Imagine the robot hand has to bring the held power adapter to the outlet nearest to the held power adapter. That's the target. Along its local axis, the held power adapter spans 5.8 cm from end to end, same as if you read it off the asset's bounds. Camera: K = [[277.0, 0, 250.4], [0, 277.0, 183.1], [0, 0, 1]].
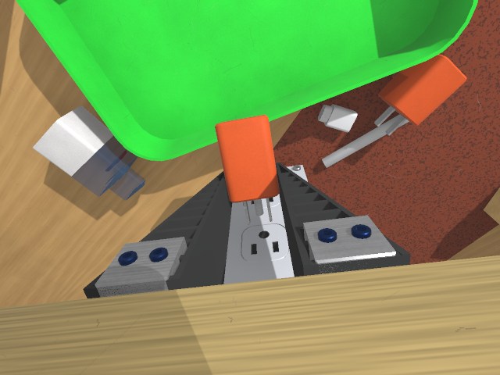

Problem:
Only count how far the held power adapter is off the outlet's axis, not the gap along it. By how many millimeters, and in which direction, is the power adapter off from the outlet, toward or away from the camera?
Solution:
6.6 mm away from the camera
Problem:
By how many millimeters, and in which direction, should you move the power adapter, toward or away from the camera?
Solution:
6.6 mm toward the camera
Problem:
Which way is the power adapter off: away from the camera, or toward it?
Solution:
away
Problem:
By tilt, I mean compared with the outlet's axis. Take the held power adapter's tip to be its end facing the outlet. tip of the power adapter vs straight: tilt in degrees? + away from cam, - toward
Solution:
-19°
